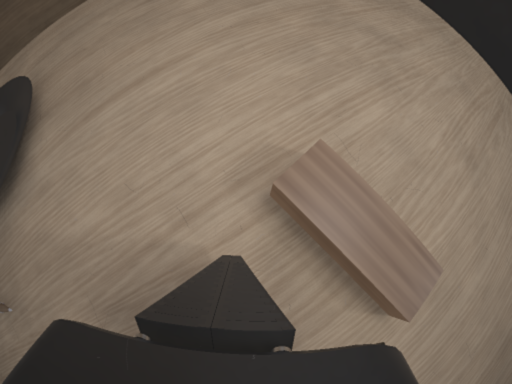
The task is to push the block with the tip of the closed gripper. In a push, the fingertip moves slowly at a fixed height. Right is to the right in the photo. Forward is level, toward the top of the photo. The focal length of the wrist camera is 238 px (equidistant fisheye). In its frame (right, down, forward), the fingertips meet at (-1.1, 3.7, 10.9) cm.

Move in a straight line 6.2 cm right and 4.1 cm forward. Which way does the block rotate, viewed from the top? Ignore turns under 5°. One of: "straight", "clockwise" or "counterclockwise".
clockwise
